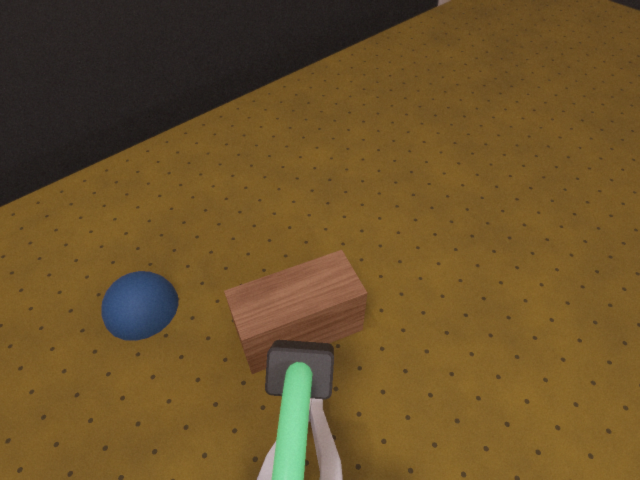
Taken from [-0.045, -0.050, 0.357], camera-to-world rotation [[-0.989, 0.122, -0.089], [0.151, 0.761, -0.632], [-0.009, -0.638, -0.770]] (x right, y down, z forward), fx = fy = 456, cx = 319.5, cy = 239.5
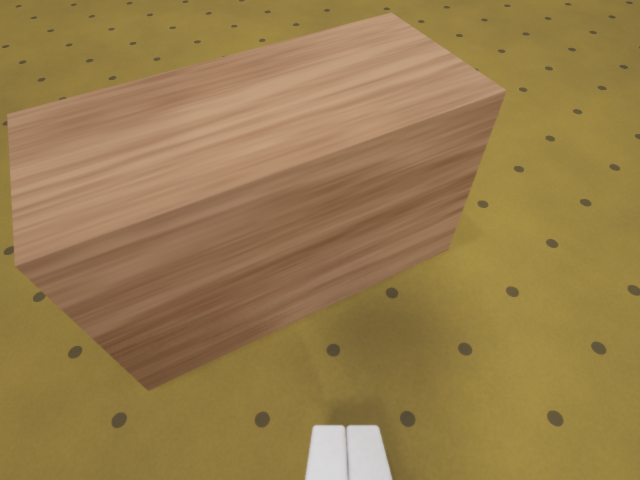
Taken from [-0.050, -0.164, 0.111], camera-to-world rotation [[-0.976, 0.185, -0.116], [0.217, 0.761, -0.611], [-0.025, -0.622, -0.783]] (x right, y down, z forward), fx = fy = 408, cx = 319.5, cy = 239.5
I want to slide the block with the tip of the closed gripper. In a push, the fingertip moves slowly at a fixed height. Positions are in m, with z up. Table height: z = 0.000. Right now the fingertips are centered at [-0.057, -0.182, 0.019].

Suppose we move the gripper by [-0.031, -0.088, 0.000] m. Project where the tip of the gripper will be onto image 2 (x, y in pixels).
[366, 153]

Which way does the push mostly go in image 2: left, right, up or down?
up

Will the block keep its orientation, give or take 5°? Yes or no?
No
